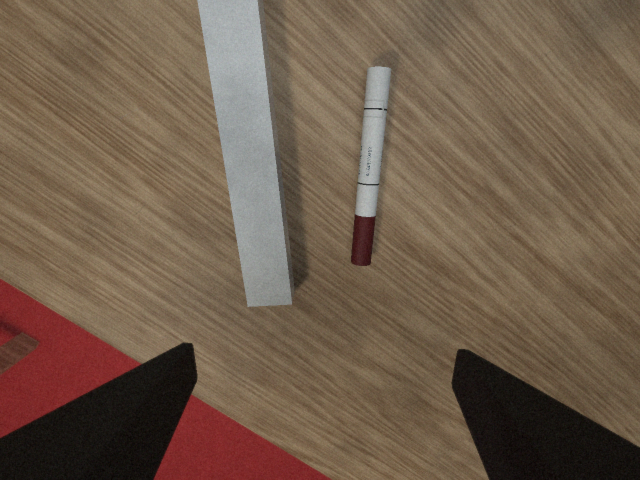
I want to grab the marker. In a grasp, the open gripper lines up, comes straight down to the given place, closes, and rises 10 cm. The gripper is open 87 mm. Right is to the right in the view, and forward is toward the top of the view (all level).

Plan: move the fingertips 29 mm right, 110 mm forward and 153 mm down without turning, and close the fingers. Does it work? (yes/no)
yes
